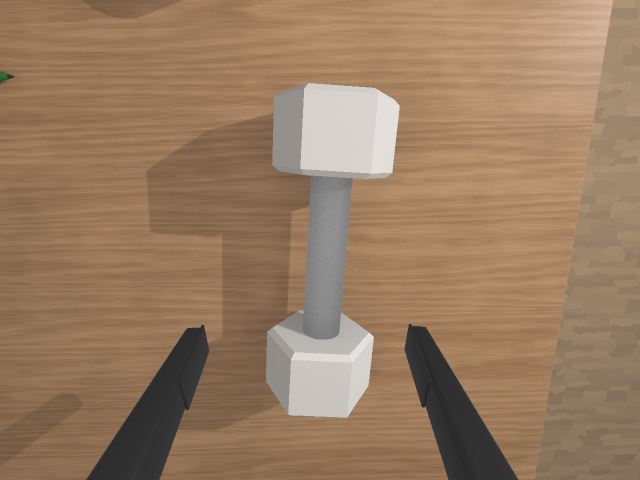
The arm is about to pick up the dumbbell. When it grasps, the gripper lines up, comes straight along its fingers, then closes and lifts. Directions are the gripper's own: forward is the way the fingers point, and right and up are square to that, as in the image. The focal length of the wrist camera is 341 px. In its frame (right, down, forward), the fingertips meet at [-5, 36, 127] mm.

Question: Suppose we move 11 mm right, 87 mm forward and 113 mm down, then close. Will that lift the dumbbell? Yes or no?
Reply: No
